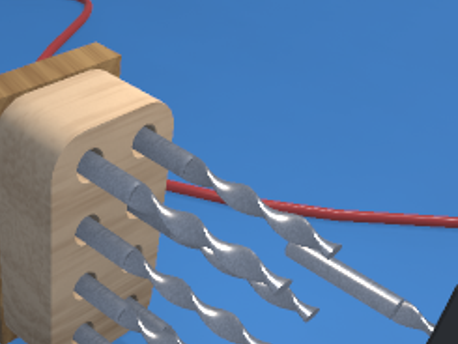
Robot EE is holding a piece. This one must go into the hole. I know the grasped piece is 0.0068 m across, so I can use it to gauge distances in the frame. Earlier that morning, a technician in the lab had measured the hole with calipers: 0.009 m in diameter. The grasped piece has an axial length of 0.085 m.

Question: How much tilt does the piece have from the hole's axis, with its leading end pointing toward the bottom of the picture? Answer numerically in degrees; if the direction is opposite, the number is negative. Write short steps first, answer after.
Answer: Leading end at (290, 245)
30 mm back along its center line: (374, 295)
If it were straight, that would be at (374, 295)
The difference has a component of 0.0 px toward the bottom of the picture
At about 3.62 px/mm, that's 0.0 / 3.62 = 0.0 mm
Its back end leans asin(0.0 / 30) = 0° that way
Answer: 0

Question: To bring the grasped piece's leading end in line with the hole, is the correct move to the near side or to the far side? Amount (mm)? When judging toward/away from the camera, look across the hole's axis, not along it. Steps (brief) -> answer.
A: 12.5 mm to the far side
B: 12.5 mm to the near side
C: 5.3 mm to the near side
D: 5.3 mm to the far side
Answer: Leading end at (290, 245), hole at (132, 258)
Gap along the axis ≈ 37.5 mm
Pushed straight in, it lands at (198, 190)
Its miss has a component of 19.8 px to the far side
Scale that way ≈ 1.59 px/mm
Offset = 19.8 / 1.59 = 12.5 mm
Answer: B
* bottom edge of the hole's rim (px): (125, 270)
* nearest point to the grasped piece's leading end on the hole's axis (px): (222, 320)
